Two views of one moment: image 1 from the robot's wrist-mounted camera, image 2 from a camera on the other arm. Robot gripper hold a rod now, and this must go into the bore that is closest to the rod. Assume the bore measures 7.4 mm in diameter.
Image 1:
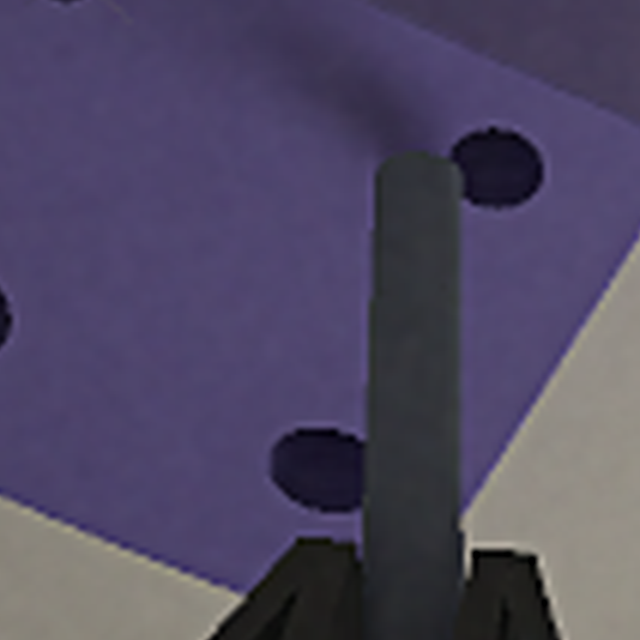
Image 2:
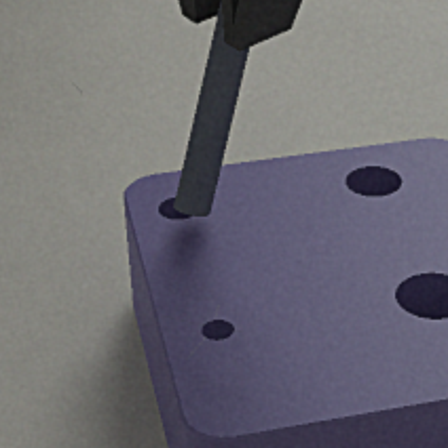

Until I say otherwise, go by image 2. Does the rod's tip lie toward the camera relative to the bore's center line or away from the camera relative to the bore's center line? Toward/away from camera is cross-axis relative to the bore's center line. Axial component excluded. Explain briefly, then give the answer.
Image 2: tip at [192, 209], bore at [179, 208]
Image 1: tip at [418, 177], bore at [495, 169]
Let g be the gap along the axis, d the offset away from image 2's camera, and s the offset to the right in image 2
s ≈ 2.2 mm
In image 2 it looks -0.4 mm out along the axis: 0.83 g + 0.55 d = -0.4
In image 1 it looks -5.5 mm across the axis (right is positive): 0.89 d - 0.46 s = -5.5
Solving: g = 2.9 mm, d = -5.0 mm
So: toward

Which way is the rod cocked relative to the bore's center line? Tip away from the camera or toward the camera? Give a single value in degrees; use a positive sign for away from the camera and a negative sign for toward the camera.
-14

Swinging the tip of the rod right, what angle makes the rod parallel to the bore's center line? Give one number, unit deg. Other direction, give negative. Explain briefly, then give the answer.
Tip at [192, 209]
20 mm back along its center line: [217, 100]
If it were straight, that would be at [186, 109]
The difference has a component of 32.5 px right
At about 6.04 px/mm, that's 32.5 / 6.04 = 5.4 mm
Its back end leans asin(5.4 / 20) = 16° that way, so its tip points left
So: 16
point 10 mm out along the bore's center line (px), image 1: [487, 246]
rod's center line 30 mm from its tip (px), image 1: [413, 551]
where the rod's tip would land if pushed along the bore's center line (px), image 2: [192, 223]
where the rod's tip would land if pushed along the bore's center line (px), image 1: [422, 156]

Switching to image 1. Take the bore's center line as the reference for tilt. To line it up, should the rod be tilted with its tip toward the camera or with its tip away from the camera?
Tilt it 20° with its tip away from the camera.

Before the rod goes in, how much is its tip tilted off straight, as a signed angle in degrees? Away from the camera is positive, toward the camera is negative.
-20°
